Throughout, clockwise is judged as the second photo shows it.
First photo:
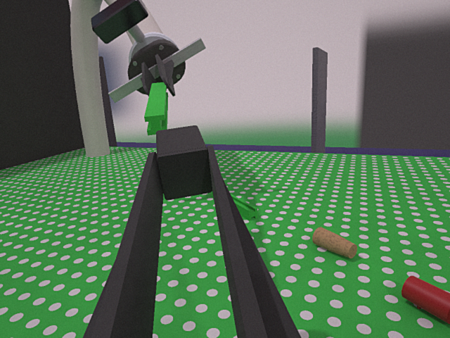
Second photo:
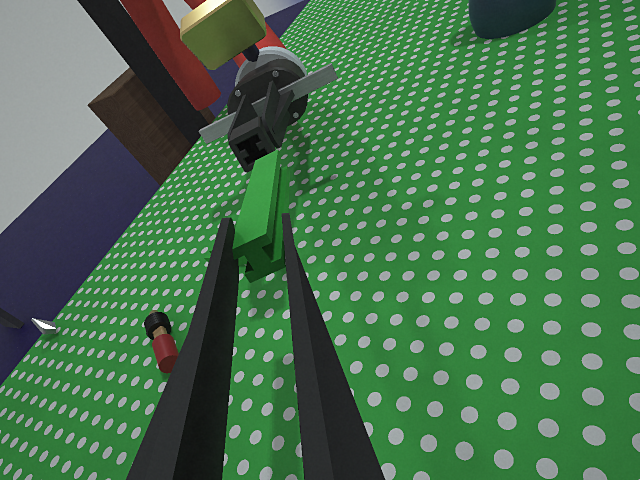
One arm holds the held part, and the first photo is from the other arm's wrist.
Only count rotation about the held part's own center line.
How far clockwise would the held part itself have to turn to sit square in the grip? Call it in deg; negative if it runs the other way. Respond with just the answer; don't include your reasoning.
23.7
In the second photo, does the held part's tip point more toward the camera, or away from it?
away
